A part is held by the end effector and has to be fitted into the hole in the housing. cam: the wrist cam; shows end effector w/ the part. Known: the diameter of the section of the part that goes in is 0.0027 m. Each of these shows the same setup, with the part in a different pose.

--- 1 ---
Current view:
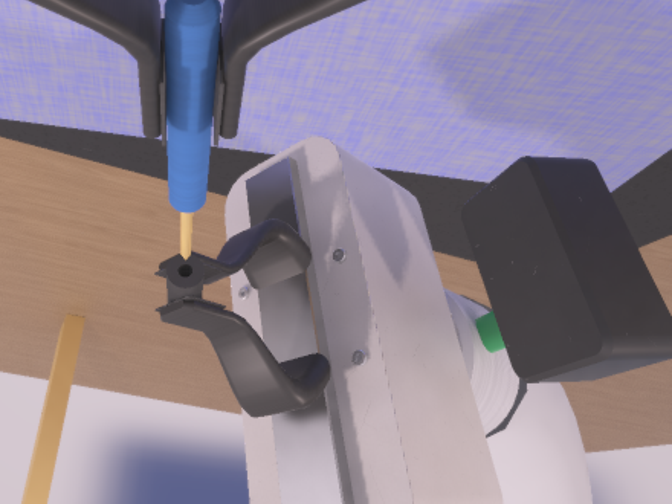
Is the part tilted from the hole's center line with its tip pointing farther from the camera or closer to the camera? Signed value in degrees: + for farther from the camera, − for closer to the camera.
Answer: 0.0
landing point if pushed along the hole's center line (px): (185, 270)
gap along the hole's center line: 6.7 mm

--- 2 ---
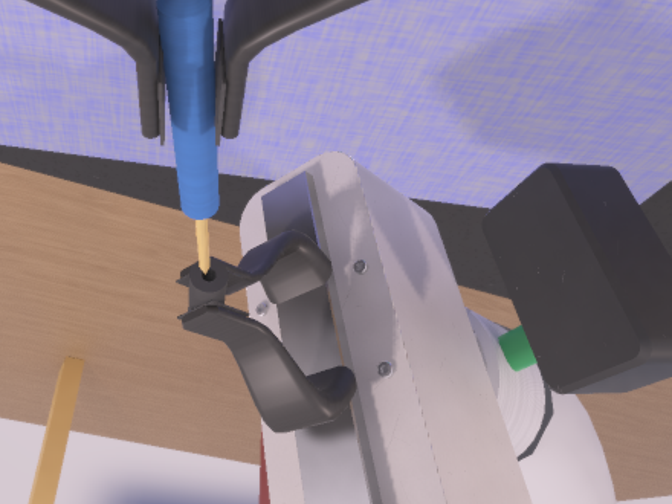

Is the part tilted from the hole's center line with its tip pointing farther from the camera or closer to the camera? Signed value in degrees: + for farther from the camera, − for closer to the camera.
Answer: 0.6
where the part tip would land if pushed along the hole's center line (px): (204, 282)
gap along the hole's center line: 5.1 mm

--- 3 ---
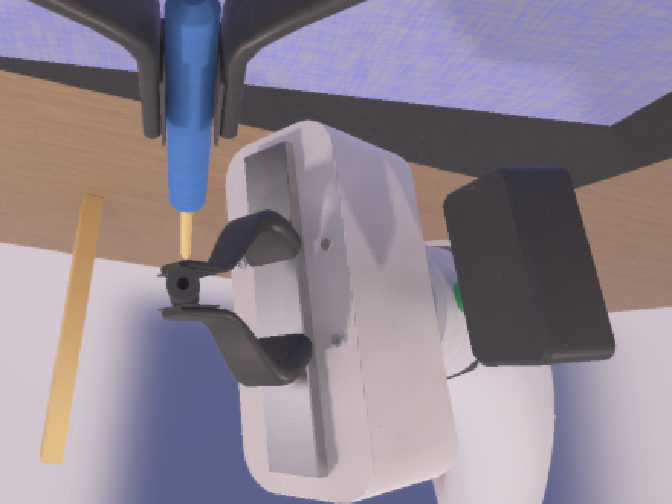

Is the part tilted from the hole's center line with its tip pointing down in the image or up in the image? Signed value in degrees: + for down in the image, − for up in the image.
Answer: 13.0
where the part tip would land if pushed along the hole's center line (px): (187, 280)

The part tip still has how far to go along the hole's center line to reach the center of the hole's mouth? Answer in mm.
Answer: Hard to tell when looking along the axis: probably 15 to 33 mm. A side view would settle it.

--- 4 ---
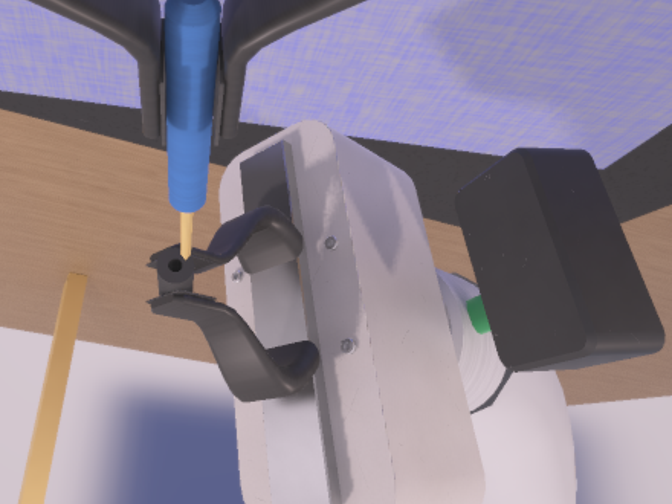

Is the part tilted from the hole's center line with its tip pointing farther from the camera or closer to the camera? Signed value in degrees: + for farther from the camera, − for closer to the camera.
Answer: -4.3
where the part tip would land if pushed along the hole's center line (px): (185, 268)
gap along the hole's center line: 6.8 mm
